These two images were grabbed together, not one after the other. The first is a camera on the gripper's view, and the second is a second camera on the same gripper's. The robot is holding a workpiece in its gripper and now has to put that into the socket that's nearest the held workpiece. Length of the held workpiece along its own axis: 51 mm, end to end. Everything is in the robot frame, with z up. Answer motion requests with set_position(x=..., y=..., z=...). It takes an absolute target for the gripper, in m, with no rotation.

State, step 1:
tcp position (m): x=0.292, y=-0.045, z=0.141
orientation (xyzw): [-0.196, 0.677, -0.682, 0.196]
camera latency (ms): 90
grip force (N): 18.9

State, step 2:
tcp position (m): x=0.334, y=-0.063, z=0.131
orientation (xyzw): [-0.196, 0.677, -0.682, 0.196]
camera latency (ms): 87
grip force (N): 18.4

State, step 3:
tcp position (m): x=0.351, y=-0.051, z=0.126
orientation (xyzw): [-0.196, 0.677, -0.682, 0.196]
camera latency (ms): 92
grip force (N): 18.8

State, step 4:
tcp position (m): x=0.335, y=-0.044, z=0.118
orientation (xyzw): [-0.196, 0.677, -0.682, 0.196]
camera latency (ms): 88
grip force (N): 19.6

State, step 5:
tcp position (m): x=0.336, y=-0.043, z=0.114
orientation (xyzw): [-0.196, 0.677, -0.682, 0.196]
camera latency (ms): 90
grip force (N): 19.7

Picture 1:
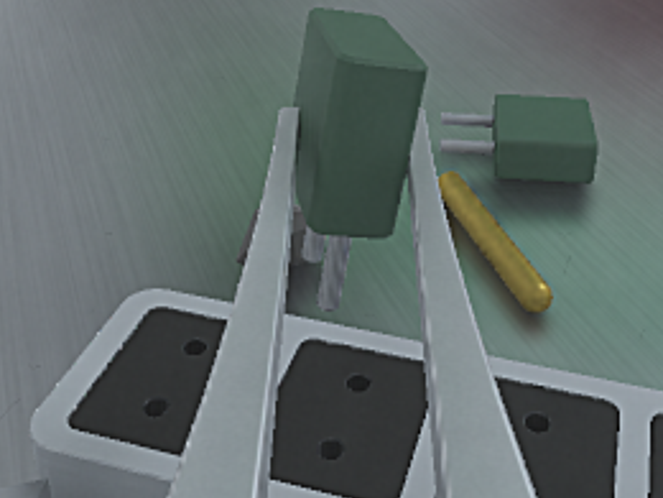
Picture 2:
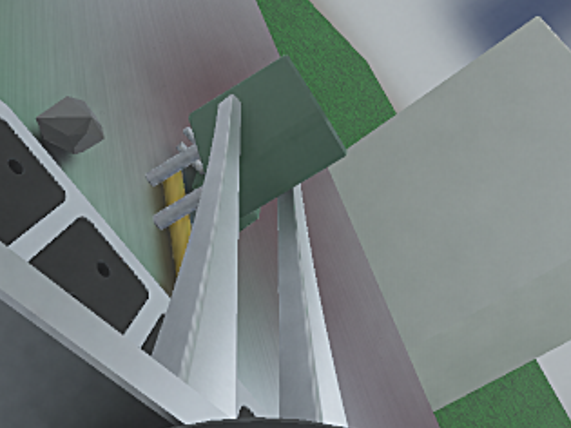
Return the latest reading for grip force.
19.7 N

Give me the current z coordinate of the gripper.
0.114
